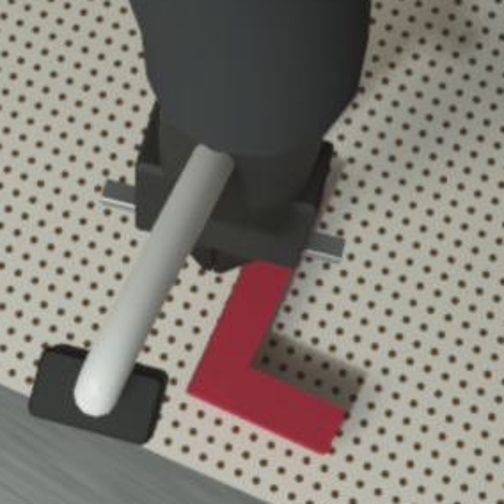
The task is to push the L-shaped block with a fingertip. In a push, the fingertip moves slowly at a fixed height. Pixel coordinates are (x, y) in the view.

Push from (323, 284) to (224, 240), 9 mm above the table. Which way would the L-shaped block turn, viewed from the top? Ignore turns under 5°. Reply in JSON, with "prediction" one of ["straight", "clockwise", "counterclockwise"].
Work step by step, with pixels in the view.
In the view, it goes mostly left.
The center of mass is at (264, 328).
The push's line passes above the center of mass.
Pushing left, above the center of mass, turns it counterclockwise.
Answer: {"prediction": "counterclockwise"}
